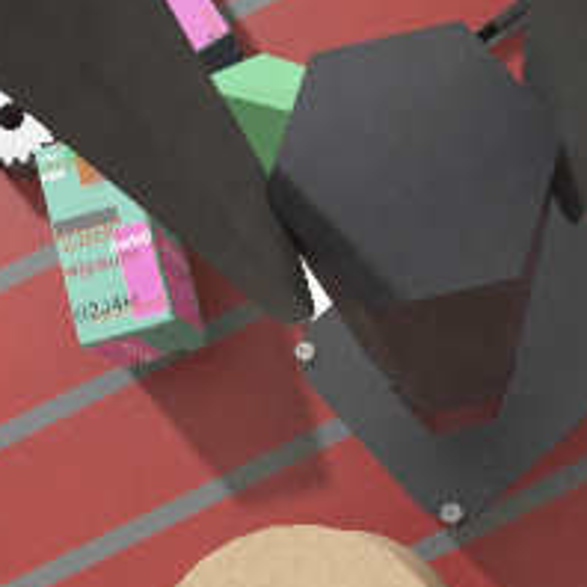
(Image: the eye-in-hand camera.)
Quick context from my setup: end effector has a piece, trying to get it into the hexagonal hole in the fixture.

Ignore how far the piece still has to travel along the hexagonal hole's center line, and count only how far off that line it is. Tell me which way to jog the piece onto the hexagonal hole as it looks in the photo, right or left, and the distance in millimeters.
Left, 1.3 millimeters

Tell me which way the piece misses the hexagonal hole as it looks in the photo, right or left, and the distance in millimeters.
Right, 1.3 millimeters

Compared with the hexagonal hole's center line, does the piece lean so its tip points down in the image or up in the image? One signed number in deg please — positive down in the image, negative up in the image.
-1.2

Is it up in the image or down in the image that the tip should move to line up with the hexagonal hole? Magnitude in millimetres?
4.0 mm up

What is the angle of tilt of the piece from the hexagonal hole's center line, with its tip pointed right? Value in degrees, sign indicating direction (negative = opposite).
-1.1

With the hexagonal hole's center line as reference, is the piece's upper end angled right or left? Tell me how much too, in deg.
1.1 degrees right

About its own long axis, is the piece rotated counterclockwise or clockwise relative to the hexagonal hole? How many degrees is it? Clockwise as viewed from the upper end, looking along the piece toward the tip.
0.2 degrees counterclockwise

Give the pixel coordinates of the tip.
[446, 339]

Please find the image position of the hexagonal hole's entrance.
[454, 375]

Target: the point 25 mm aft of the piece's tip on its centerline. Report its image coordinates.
[441, 316]

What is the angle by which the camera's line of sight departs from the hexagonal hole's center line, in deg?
10.1

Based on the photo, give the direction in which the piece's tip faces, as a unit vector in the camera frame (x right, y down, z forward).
[0.02, 0.06, 1.00]

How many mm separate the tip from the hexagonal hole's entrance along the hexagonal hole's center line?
Hard to tell from nearly end-on: probably 51 to 82 mm. A look from the side would settle it.

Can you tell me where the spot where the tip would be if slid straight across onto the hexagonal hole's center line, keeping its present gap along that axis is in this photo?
[440, 321]

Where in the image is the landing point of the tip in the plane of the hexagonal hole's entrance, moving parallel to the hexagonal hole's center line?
[458, 388]

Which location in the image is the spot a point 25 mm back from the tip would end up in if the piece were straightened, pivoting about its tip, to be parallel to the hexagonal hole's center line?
[439, 313]

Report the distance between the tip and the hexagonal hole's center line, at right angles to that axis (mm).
4.2
